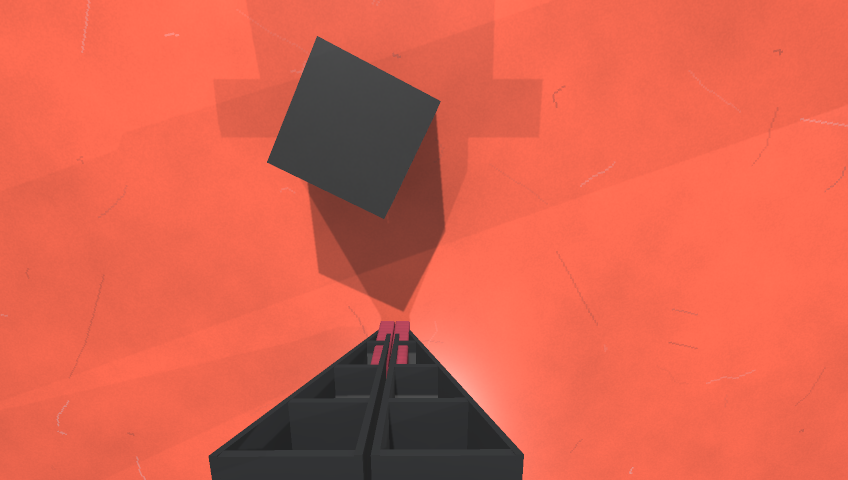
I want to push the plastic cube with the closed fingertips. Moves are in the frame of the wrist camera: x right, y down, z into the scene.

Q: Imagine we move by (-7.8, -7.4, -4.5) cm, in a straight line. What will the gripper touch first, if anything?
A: Nothing
